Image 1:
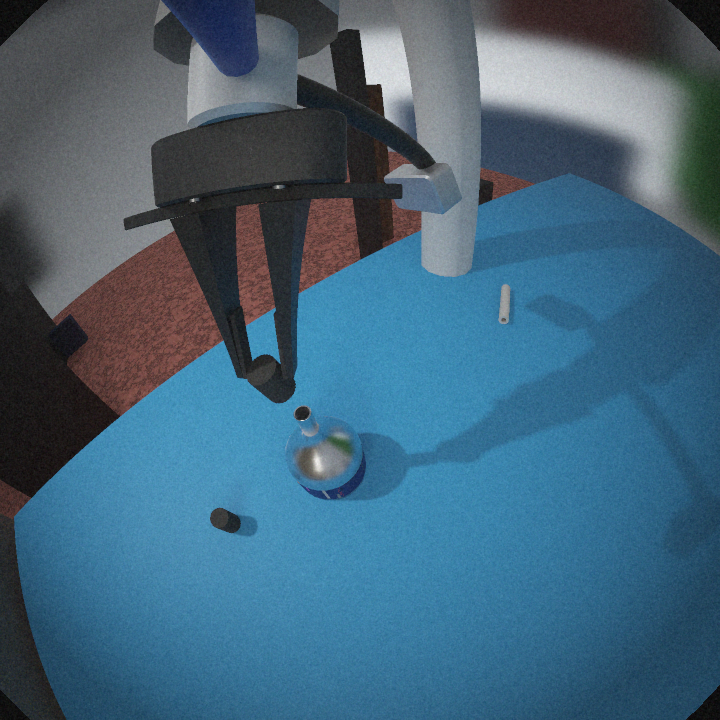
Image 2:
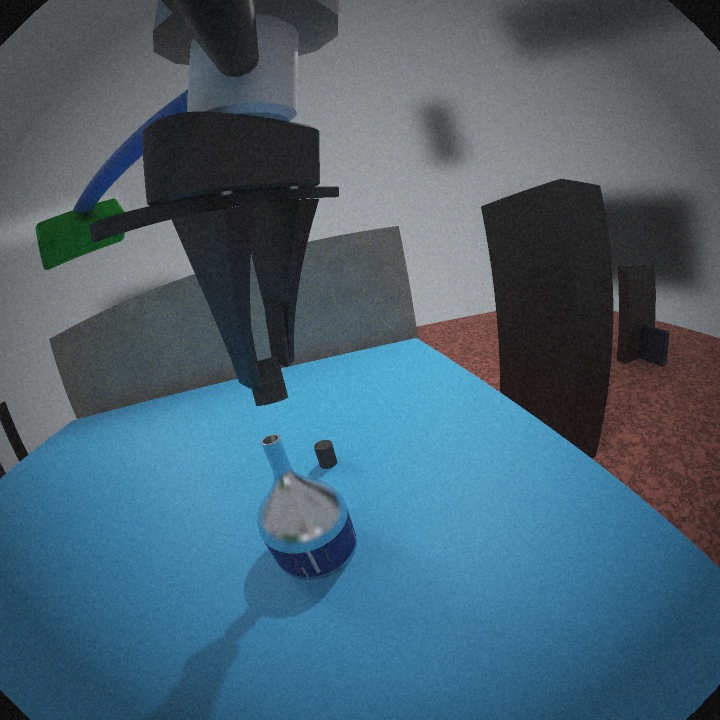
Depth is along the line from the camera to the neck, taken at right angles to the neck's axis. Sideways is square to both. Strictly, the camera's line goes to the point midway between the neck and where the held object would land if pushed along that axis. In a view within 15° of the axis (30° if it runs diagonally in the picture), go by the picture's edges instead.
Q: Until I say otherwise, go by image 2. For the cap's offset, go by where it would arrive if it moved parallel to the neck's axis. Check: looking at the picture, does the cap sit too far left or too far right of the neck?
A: Too far right
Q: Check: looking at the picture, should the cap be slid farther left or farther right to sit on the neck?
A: Farther left
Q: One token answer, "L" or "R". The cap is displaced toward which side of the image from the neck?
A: R
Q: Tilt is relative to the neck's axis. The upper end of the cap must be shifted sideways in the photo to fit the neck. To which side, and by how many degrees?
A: Left, 3°
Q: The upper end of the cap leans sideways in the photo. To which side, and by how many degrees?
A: Right, 3°
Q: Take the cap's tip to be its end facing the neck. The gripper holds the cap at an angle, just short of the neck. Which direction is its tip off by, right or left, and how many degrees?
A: Left, 3 degrees
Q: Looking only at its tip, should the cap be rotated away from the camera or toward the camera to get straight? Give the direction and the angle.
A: Away from the camera, 12°
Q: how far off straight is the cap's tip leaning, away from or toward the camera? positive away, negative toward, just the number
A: -12°
